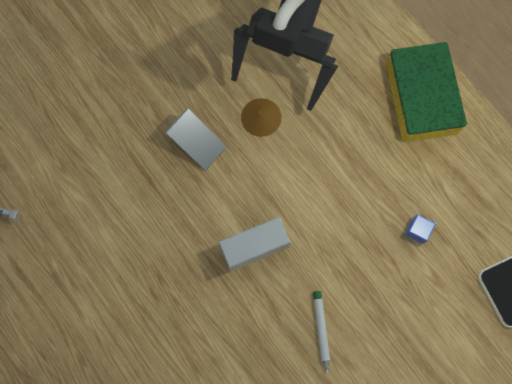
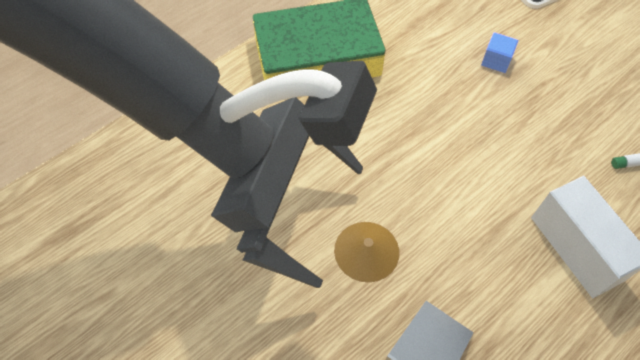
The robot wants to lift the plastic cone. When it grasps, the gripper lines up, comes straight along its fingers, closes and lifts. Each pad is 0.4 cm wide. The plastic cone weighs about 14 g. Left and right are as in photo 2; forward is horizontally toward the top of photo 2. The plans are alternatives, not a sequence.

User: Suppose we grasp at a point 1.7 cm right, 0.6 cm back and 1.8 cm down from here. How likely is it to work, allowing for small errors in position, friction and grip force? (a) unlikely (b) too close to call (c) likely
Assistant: a

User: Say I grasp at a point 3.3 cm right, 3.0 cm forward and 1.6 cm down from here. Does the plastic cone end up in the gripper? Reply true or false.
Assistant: false
